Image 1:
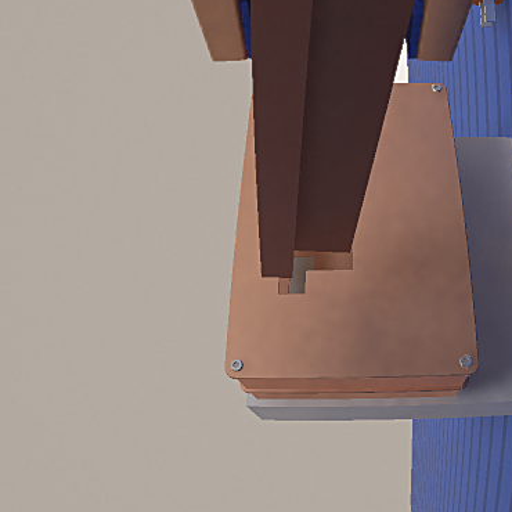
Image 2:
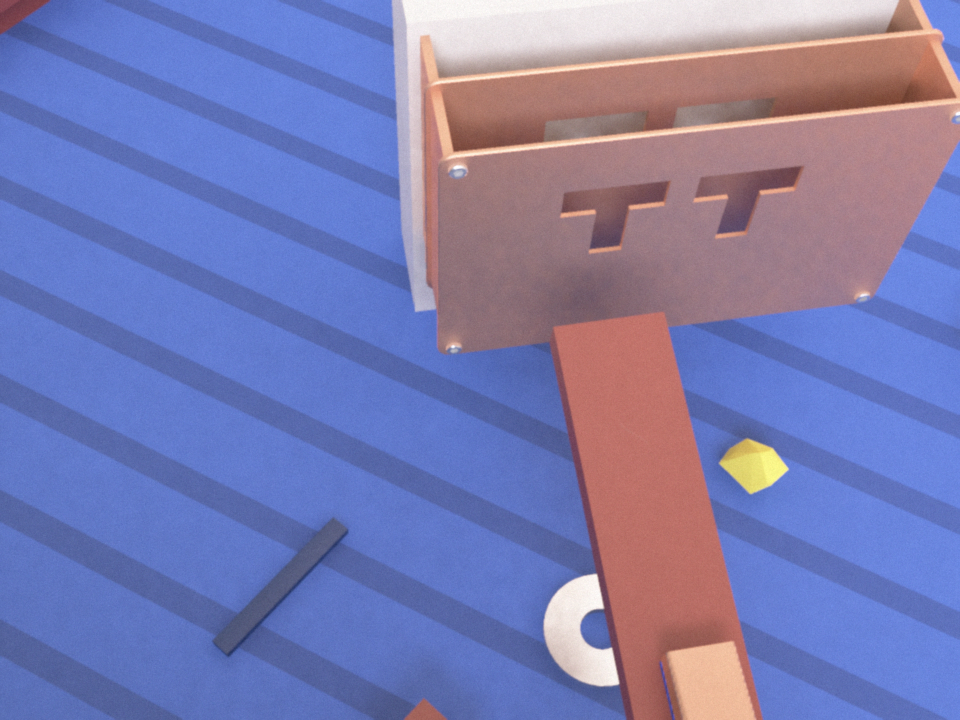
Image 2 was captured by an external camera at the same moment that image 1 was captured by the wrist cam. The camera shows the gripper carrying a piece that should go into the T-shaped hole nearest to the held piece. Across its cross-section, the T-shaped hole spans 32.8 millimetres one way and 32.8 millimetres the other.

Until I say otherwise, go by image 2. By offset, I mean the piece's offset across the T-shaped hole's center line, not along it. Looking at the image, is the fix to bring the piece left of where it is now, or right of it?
The fix is to bring it right.

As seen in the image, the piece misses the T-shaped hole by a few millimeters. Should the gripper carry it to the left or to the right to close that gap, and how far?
To the right, 12.2 mm

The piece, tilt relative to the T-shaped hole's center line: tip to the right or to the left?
right

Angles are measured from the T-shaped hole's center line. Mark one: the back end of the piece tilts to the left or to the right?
left

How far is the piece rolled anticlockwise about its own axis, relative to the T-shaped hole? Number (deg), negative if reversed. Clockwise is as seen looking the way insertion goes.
0.5

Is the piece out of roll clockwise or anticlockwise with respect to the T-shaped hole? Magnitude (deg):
anticlockwise, 0.5°

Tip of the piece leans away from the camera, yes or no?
No

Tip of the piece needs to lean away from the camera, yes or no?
Yes
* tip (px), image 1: (306, 239)
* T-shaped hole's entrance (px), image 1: (315, 259)
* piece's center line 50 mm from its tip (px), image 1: (315, 157)
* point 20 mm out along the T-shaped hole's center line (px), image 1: (310, 238)
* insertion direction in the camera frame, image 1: [0.08, 0.39, 0.92]
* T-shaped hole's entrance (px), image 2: (611, 220)
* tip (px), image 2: (600, 340)
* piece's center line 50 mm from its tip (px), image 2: (637, 505)
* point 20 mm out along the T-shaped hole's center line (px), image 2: (625, 272)
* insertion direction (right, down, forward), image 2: [-0.17, -0.85, 0.50]
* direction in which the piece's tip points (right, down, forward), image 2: [-0.17, -0.92, 0.35]
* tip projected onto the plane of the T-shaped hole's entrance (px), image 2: (571, 227)
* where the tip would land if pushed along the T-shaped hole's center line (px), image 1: (318, 284)
